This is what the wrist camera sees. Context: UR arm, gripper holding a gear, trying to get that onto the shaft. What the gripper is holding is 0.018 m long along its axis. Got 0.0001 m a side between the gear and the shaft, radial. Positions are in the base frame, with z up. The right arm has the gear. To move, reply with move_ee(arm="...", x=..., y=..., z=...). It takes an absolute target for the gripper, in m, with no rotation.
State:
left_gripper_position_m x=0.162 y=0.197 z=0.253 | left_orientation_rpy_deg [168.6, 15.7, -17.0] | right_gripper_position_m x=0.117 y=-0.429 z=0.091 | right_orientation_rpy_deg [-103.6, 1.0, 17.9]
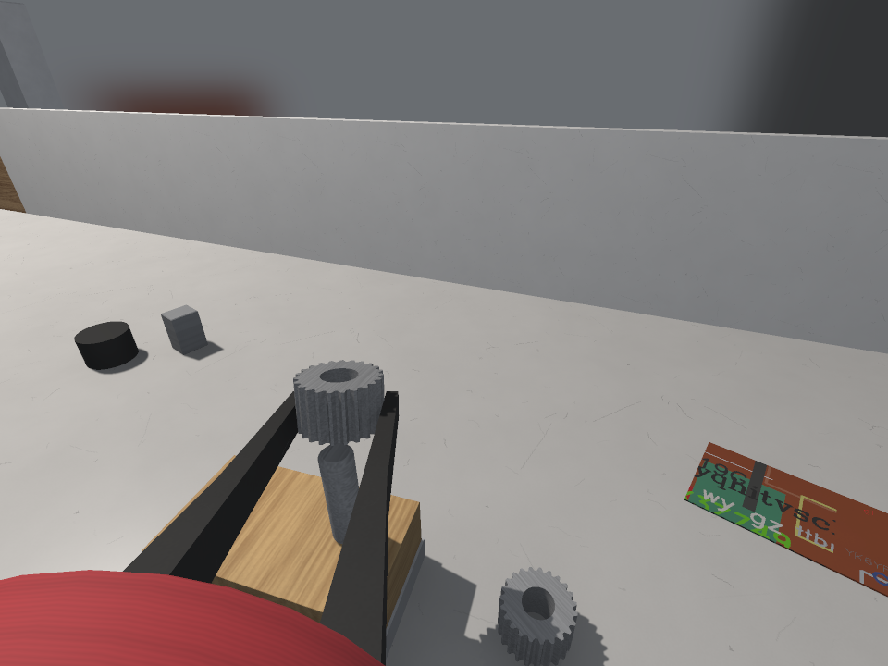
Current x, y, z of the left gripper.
x=0.162 y=0.197 z=0.253
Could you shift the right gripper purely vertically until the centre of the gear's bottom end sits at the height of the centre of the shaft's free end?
move_ee(arm="right", x=0.117, y=-0.429, z=0.081)
